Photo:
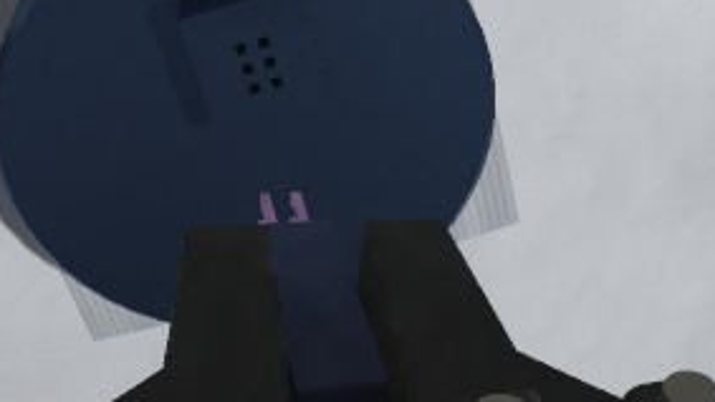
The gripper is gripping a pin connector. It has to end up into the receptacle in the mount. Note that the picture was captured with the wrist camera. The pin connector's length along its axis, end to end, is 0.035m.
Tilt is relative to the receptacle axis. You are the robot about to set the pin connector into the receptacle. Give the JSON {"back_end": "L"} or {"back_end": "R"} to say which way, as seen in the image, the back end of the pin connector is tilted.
{"back_end": "R"}
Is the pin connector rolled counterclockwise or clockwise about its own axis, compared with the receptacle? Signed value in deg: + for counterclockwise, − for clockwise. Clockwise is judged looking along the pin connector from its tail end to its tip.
-18
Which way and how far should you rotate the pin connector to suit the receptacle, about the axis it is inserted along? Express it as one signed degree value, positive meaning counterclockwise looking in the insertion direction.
+18°
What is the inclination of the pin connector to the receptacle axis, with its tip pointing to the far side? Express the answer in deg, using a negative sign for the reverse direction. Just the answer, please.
+1
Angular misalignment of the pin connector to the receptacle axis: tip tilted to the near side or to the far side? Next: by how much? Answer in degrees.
Far side, 1 degree
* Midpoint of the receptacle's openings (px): (258, 66)
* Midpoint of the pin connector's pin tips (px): (278, 222)
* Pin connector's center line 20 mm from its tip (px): (308, 330)
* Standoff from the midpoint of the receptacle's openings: 40.9 mm
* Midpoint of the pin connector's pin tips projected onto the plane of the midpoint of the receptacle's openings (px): (254, 67)
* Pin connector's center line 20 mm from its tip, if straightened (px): (295, 334)
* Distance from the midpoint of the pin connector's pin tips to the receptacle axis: 0.7 mm
